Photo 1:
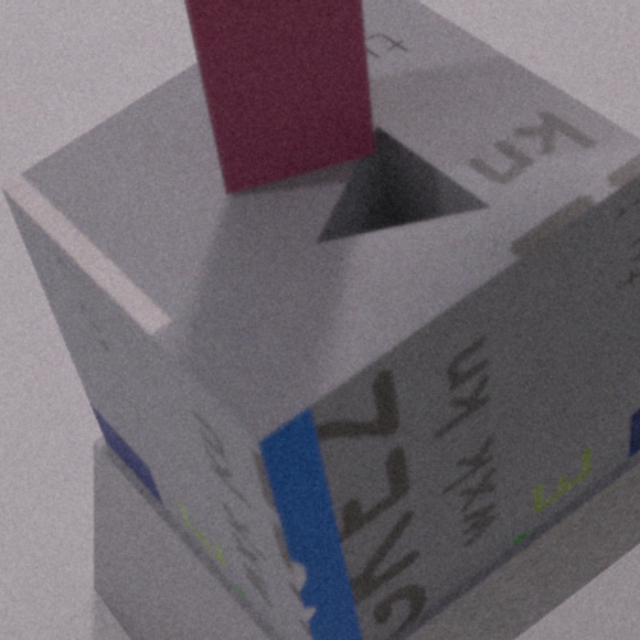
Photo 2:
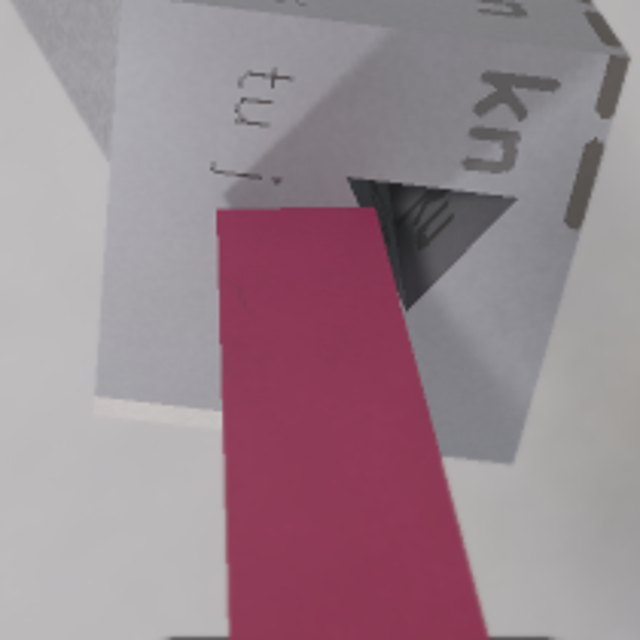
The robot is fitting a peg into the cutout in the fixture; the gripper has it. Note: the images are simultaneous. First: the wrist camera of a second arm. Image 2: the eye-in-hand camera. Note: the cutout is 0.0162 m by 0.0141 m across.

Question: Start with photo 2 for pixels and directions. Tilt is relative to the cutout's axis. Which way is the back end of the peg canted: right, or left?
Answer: It's canted right.
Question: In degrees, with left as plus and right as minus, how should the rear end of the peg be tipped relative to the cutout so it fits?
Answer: +5°
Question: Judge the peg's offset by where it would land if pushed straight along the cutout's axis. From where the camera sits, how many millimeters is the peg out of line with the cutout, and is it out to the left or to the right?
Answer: 12.3 mm, to the left
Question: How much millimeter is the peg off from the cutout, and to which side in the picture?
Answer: 12.3 mm to the left
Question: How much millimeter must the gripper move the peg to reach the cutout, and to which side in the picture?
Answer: 12.3 mm to the right
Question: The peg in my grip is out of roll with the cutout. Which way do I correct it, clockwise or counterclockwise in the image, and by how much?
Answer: Clockwise, by 6°.
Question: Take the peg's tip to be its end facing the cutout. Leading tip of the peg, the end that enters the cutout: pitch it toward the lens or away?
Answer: Away
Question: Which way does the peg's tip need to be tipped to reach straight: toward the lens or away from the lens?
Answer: Away from the lens, by 2°.
